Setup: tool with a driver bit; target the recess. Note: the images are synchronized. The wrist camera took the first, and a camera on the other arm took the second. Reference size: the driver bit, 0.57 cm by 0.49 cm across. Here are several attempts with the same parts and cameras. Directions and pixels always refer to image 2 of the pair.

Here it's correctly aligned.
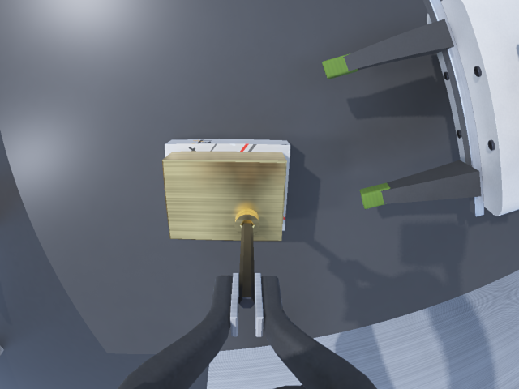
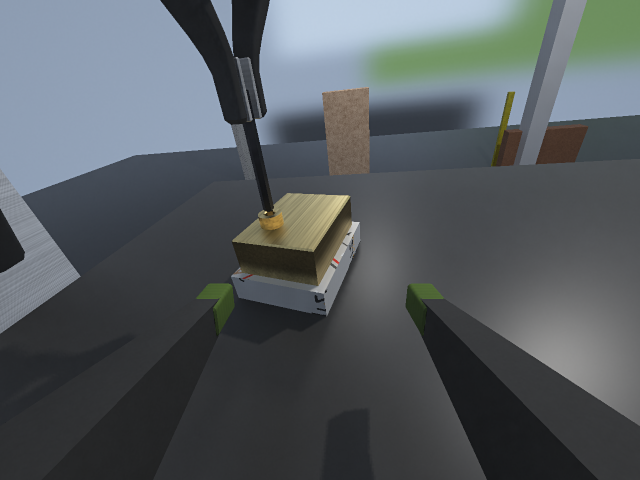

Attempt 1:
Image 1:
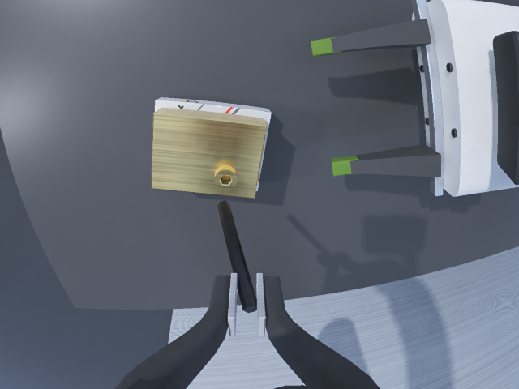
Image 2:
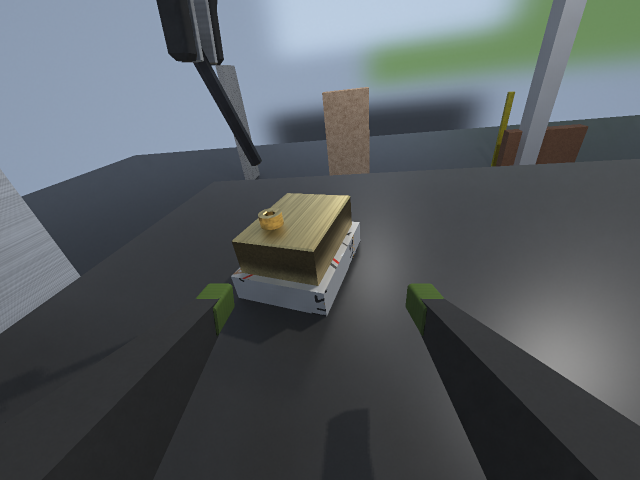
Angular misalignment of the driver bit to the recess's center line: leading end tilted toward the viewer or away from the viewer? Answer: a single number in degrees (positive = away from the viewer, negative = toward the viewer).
2
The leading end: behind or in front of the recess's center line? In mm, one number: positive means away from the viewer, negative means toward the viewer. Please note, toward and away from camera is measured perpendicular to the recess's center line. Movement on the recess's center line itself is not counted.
1.4
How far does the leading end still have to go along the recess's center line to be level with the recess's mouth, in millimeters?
26.0 mm

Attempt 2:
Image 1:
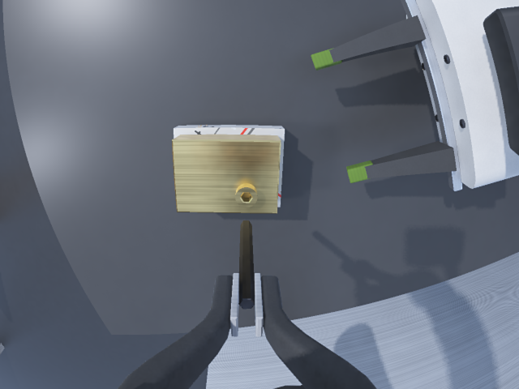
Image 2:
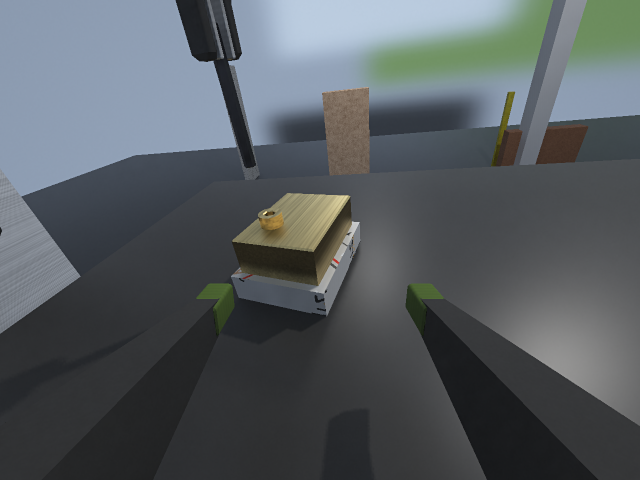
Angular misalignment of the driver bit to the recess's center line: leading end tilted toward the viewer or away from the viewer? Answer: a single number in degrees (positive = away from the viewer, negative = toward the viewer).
-1
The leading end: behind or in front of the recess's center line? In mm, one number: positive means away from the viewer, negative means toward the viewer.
2.6
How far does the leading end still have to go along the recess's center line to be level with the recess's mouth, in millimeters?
24.9 mm
